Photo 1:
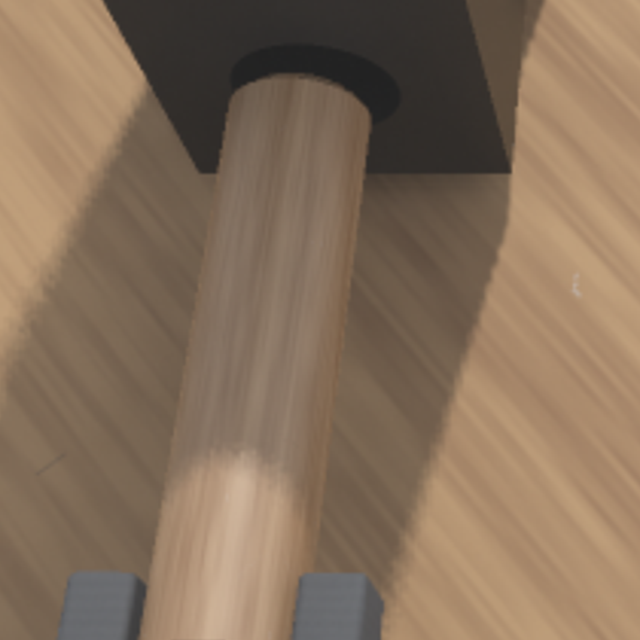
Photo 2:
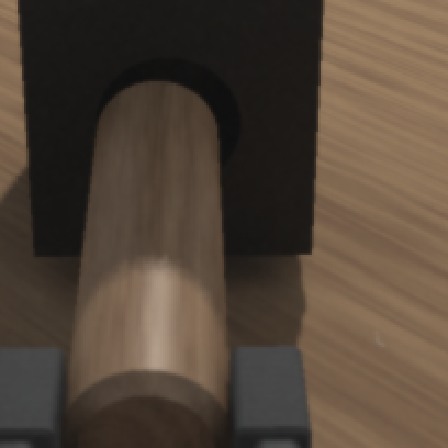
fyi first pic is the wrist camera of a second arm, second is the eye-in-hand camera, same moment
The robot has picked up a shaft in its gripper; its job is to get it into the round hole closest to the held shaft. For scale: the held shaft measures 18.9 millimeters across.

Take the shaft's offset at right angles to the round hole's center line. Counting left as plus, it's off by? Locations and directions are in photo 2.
2 mm

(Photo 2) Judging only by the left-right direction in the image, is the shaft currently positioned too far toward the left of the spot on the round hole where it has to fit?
Yes

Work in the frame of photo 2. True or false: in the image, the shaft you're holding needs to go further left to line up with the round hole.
False
